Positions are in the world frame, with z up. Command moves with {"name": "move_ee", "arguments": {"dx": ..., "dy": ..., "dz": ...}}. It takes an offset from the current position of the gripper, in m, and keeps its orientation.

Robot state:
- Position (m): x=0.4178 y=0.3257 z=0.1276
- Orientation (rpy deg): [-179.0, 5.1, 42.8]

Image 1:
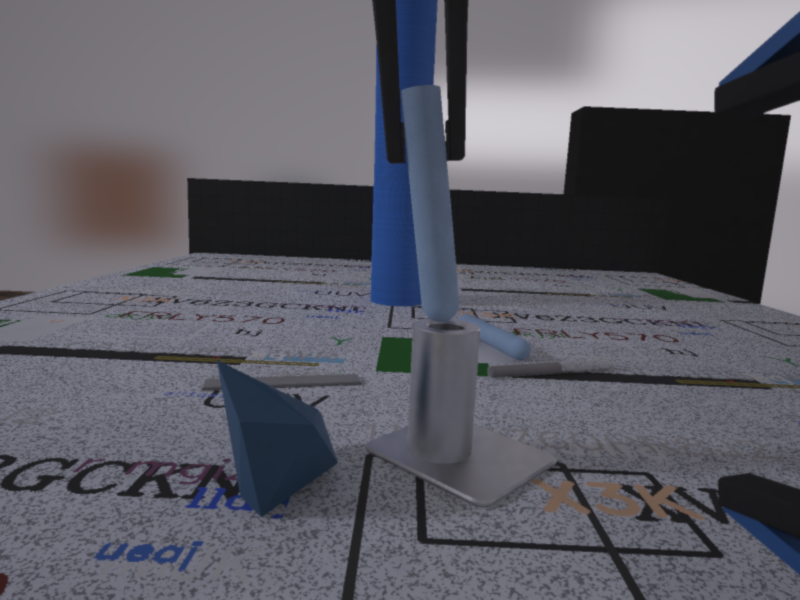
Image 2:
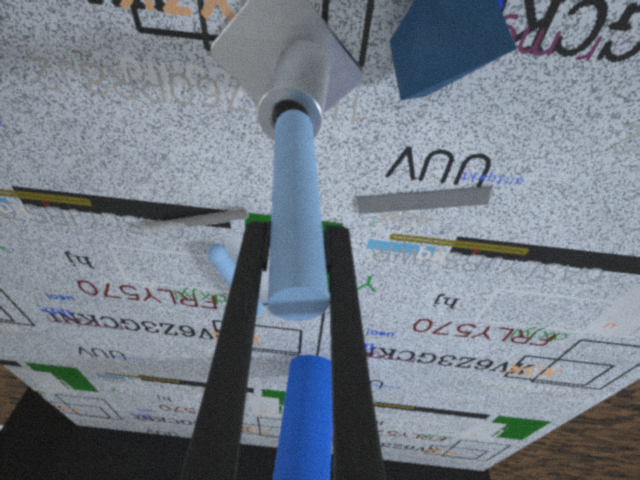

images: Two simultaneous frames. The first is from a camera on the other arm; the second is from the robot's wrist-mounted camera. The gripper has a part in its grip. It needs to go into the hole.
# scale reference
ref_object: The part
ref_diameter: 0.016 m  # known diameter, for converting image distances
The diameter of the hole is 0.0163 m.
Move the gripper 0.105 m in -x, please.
{"name": "move_ee", "arguments": {"dx": -0.1050, "dy": 0.0000, "dz": 0.0000}}
